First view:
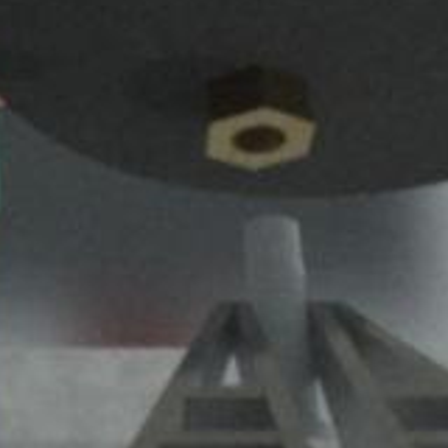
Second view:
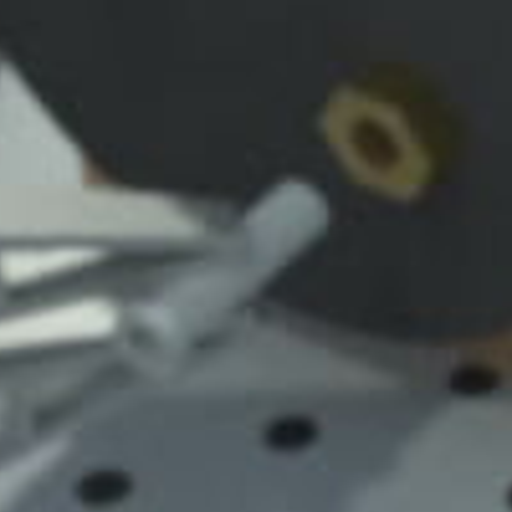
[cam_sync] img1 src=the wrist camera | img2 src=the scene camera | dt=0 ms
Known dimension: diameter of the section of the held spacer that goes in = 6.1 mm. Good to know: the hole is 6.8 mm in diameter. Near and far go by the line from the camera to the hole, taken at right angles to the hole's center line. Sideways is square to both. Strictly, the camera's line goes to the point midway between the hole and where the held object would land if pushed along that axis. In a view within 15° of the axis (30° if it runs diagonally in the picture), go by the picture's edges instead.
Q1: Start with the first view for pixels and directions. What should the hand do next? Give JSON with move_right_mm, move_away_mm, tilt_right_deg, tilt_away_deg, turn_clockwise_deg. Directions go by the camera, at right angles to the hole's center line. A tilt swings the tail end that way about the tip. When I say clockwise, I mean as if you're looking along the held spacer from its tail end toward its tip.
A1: {"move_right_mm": -0.2, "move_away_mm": 0.0, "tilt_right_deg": 0, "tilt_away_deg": 0, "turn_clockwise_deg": 0}
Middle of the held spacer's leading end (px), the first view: (270, 228)
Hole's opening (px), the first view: (259, 139)
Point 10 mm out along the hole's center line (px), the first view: (267, 215)
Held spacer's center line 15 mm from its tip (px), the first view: (284, 356)
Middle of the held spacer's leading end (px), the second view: (303, 206)
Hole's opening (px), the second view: (374, 144)
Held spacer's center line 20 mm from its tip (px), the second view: (176, 318)
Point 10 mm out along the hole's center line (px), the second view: (314, 198)
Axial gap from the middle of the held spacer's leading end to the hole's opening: 11.7 mm
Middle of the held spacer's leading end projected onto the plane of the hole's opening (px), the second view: (374, 143)
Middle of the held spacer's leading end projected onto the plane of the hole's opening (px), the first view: (260, 139)
